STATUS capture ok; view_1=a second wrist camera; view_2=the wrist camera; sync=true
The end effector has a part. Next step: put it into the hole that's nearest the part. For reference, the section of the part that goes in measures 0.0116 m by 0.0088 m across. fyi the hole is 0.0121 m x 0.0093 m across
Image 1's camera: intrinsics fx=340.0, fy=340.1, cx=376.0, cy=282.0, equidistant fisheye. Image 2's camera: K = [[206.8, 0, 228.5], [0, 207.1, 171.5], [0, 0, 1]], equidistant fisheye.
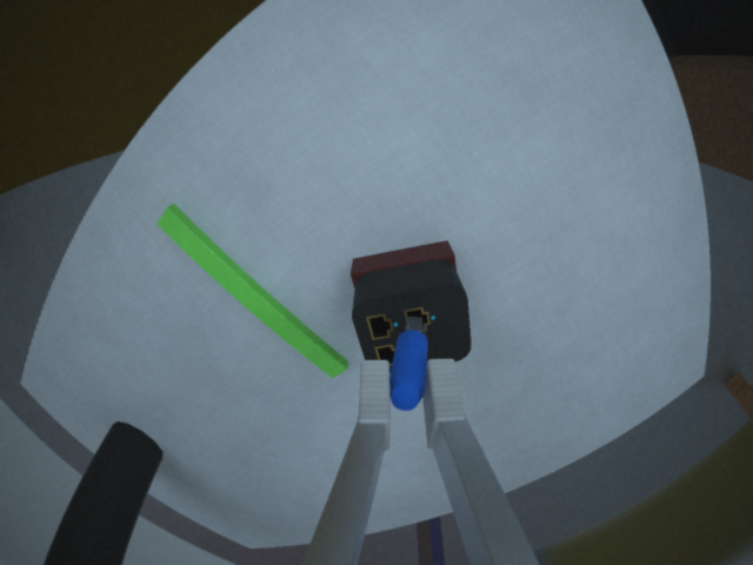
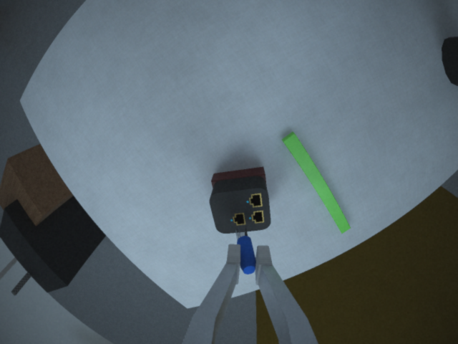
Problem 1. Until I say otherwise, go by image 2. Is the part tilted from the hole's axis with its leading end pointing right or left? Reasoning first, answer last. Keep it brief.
Leading end at [241, 230]
30 mm back along its center line: [246, 254]
If it were straight, that would be at [241, 252]
The difference has a component of 5.4 px right
At about 1.2 px/mm, that's 5.4 / 1.2 = 4.5 mm
Its tail end leans asin(4.5 / 30) = 9° that way, so its leading end points left
So: Left
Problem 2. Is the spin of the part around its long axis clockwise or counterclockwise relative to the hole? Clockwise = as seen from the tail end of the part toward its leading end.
Clockwise
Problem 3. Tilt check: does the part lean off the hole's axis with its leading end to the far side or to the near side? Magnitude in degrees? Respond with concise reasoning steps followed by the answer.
Leading end at [241, 230]
30 mm back along its center line: [246, 254]
If it were straight, that would be at [241, 252]
The difference has a component of 2.5 px to the far side
At about 0.83 px/mm, that's 2.5 / 0.83 = 3.0 mm
Its tail end leans asin(3.0 / 30) = 6° that way, so its leading end points to the near side
So: 6° to the near side
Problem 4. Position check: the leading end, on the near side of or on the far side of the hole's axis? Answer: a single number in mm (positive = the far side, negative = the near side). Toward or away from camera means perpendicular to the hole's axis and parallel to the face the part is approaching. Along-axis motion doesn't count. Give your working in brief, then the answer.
Image 2: leading end at [241, 230], hole at [240, 219]
Image 1: leading end at [414, 328], hole at [415, 320]
Let g be the gap along the axis, d the offset away from image 2's camera, and s the offset to the right in image 2
s ≈ 1.7 mm
In image 2 it looks 10.5 mm out along the axis: 0.58 g + 0.82 d - 0.01 s = 10.5
In image 1 it looks 3.2 mm out along the axis: 0.58 g - 0.81 d - 0.11 s = 3.2
Solving: g = 11.9 mm, d = 4.4 mm
So: 4.4
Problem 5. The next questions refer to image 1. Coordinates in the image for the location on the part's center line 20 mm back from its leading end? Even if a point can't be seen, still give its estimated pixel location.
[411, 353]
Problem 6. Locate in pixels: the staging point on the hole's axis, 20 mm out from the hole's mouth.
[419, 346]
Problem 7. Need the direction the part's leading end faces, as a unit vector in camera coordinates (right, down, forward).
[0.16, -0.38, 0.91]
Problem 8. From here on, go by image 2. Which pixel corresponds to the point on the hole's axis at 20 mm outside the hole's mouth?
[239, 231]
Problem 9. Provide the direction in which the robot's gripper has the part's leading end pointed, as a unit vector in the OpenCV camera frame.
[-0.09, -0.47, 0.88]
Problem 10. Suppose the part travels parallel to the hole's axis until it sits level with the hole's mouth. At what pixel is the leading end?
[241, 222]
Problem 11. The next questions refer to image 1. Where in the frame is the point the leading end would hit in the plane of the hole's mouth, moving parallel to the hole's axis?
[412, 313]
